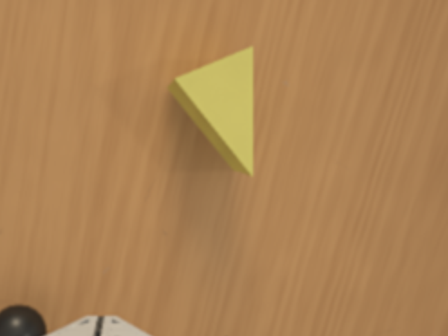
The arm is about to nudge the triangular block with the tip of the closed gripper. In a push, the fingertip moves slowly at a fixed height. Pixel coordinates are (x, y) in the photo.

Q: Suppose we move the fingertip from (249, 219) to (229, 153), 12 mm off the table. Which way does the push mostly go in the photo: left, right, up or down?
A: up

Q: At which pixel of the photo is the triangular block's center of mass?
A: (218, 104)

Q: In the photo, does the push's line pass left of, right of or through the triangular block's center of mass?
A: Through it

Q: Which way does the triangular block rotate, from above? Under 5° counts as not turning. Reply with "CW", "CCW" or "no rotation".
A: no rotation
